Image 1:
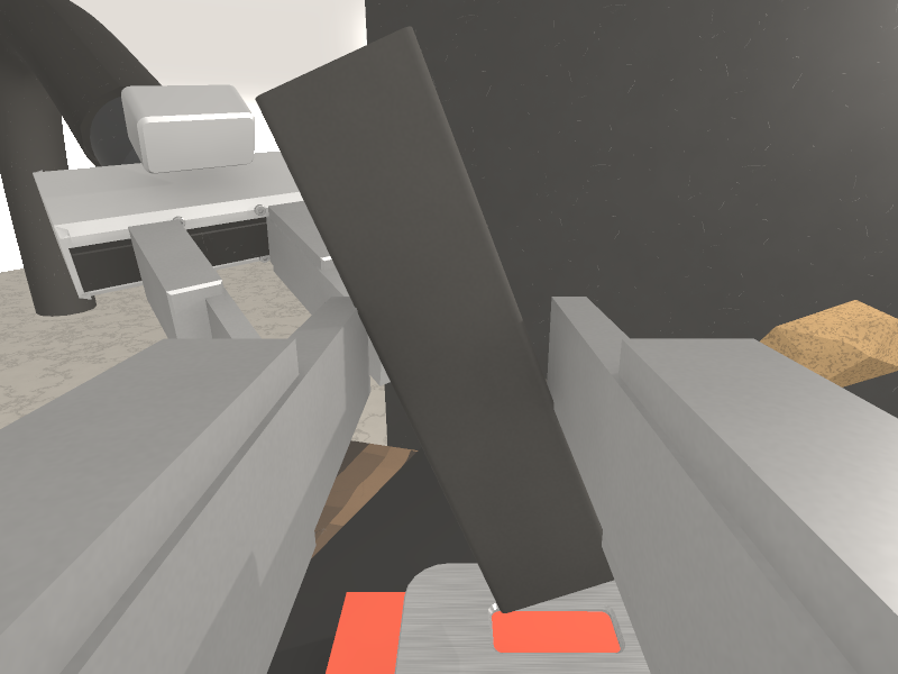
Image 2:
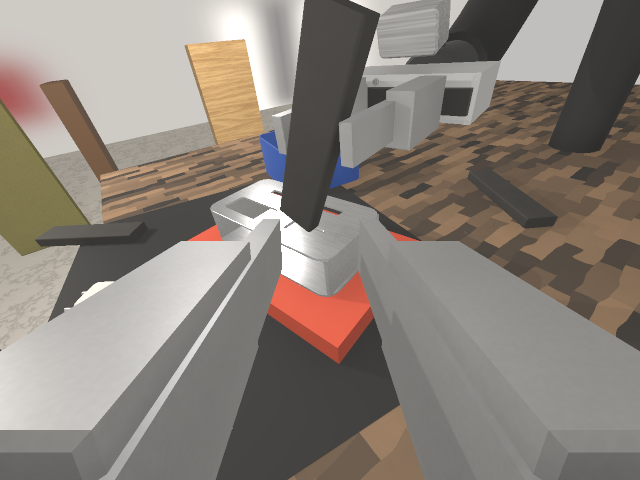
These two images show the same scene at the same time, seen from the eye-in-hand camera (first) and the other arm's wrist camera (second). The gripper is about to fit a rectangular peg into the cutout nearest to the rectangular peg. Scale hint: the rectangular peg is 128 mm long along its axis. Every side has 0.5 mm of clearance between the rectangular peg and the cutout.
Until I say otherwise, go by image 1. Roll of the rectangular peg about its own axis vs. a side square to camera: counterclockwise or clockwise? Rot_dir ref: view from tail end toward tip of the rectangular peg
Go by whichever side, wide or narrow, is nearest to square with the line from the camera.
Clockwise

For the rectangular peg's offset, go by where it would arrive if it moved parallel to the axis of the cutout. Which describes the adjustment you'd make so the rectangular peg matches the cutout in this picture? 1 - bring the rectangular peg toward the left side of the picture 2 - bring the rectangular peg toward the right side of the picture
2

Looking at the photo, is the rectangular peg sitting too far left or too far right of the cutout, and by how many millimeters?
Too far left, 1 mm

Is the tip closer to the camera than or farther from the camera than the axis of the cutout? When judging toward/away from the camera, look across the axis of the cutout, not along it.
Farther

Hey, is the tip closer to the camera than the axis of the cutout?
No

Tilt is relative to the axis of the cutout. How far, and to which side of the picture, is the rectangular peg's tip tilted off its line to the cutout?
21° to the right

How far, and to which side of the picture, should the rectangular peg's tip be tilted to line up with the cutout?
21° to the left

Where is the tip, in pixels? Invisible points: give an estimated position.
[555, 578]

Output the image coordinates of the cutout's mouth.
[554, 626]

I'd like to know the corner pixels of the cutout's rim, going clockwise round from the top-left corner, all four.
[491, 605], [608, 605], [623, 650], [494, 650]

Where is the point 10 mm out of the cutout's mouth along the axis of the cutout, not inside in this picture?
[556, 597]

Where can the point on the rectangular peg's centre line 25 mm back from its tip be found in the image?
[522, 502]

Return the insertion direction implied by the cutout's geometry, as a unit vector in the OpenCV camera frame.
[0.00, 0.95, 0.33]

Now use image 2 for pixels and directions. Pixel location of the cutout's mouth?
[303, 229]

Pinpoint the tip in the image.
[299, 217]

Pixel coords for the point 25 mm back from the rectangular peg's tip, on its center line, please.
[304, 192]

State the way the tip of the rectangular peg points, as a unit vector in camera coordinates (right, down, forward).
[-0.20, 0.62, 0.76]

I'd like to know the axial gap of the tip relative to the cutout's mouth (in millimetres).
13

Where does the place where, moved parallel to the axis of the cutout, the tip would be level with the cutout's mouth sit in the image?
[301, 231]

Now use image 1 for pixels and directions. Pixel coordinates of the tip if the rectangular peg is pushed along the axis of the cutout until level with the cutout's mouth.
[552, 617]
